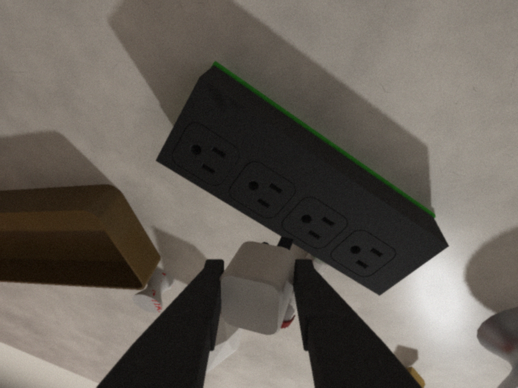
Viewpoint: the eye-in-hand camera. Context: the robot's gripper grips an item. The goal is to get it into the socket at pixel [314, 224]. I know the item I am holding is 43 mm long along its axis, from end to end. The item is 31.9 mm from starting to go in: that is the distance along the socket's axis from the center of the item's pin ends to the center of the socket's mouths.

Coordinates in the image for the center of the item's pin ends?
[276, 247]
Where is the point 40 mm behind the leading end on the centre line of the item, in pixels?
[251, 300]
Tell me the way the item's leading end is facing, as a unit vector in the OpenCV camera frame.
[0.30, -0.39, 0.87]
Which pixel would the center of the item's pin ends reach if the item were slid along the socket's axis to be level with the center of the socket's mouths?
[281, 211]
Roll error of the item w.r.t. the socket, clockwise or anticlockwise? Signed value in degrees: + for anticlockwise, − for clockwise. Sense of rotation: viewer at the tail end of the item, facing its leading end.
33
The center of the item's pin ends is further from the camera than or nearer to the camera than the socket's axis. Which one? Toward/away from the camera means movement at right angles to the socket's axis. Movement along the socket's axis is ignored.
nearer
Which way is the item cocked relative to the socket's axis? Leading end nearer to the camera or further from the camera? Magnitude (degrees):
further, 8°
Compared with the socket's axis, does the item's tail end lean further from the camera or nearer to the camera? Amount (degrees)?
nearer, 8°
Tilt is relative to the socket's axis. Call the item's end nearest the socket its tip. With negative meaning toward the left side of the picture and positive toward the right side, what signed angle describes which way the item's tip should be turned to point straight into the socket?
-10°
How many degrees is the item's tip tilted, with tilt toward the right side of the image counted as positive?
10°
